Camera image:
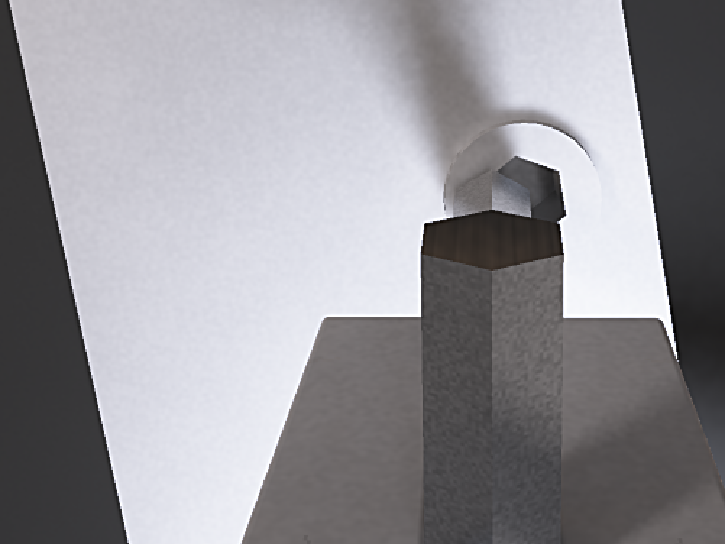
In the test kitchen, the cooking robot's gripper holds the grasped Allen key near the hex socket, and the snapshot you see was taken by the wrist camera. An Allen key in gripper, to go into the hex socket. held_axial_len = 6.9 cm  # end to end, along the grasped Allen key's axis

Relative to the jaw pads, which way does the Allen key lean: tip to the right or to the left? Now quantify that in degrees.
0°
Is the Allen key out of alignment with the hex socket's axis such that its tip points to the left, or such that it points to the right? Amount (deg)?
right, 5°
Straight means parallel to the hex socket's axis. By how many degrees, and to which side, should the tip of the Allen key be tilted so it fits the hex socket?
5° to the left
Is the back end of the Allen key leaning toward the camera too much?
No
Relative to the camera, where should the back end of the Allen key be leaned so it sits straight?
Toward the camera
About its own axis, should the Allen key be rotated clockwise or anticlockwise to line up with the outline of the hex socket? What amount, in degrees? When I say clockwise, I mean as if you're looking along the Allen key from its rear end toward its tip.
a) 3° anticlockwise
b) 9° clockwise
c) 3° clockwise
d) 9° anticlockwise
d
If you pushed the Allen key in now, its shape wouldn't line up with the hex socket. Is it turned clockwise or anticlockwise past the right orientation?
It's turned clockwise past it.
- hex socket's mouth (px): (523, 200)
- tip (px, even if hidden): (492, 207)
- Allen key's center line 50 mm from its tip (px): (492, 468)
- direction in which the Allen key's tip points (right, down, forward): [0.02, -0.23, 0.97]
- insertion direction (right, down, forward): [-0.04, -0.13, 0.99]
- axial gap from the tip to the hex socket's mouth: 1 mm
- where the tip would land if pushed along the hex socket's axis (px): (491, 206)
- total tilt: 7°
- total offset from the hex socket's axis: 3 mm
